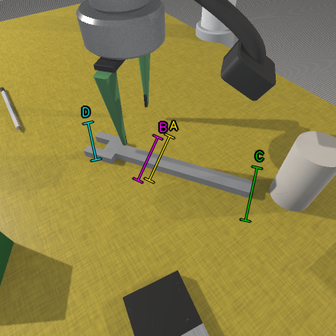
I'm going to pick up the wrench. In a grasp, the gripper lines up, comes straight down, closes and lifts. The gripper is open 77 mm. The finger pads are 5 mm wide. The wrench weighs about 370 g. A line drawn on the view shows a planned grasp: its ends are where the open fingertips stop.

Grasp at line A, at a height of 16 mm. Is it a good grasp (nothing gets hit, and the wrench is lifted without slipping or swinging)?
No
